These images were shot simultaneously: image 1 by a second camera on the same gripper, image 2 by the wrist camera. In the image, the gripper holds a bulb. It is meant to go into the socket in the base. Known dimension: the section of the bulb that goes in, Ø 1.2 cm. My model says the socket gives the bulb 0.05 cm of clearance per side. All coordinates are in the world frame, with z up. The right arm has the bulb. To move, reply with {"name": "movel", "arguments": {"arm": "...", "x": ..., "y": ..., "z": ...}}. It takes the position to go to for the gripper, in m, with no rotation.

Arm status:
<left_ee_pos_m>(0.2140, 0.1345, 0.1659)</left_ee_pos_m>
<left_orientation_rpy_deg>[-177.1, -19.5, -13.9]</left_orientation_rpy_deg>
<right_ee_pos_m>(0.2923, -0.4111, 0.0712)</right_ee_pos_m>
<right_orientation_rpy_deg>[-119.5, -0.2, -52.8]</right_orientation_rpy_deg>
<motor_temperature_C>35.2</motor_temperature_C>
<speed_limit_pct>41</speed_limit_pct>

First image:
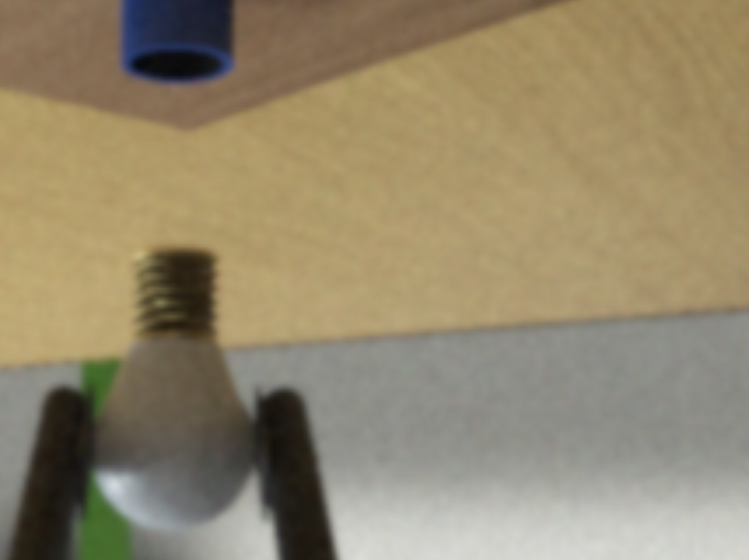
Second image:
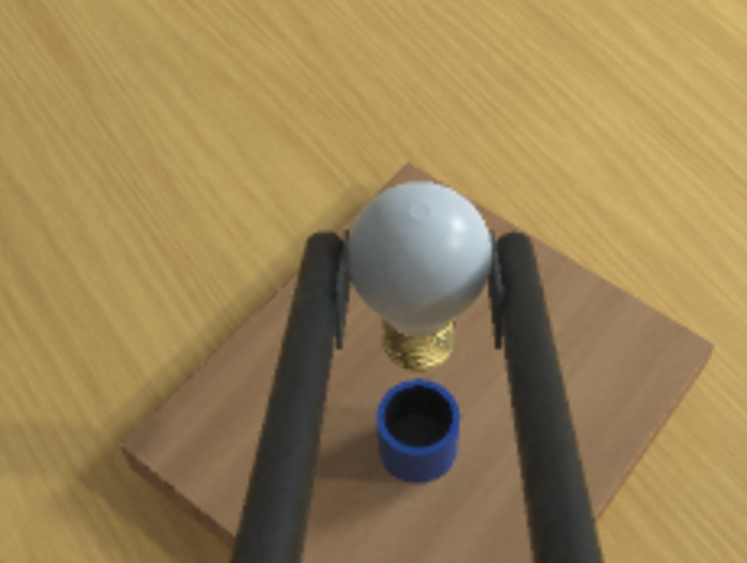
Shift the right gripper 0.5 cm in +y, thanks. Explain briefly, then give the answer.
Now at (0.2923, -0.4111, 0.0712)
Move by (0.0000, 0.0050, 0.0000)
x: 0.2923 + 0.0000 = 0.2923
y: -0.4111 + 0.0050 = -0.4061
z: 0.0712 + 0.0000 = 0.0712
Answer: {"name": "movel", "arguments": {"arm": "right", "x": 0.2923, "y": -0.4061, "z": 0.0712}}
